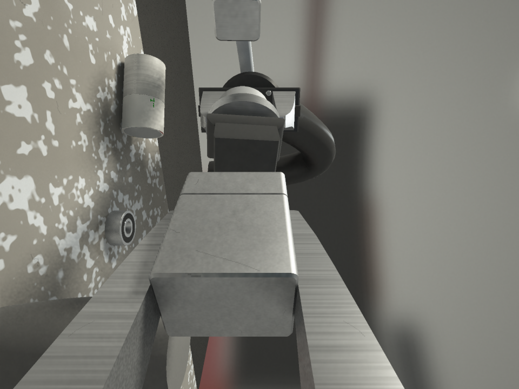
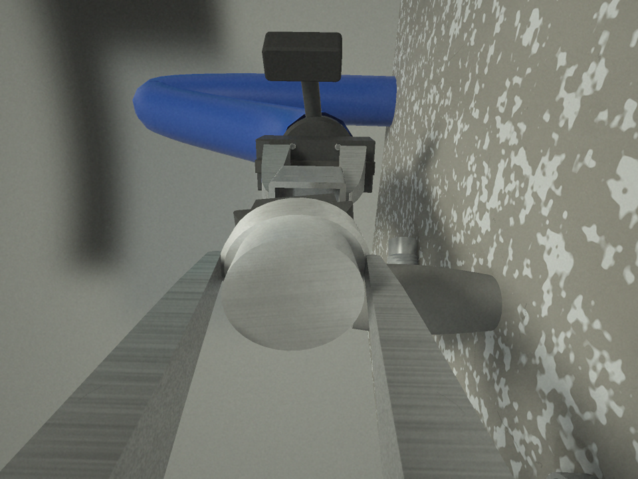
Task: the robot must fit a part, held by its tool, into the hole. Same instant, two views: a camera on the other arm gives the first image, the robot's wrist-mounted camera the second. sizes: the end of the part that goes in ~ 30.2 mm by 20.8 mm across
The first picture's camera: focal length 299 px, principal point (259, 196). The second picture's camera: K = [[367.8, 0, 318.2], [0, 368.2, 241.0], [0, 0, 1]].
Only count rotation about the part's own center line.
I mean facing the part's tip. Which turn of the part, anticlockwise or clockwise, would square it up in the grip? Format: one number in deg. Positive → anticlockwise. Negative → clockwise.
5
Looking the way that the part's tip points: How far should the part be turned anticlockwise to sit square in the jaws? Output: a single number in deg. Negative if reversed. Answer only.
-5
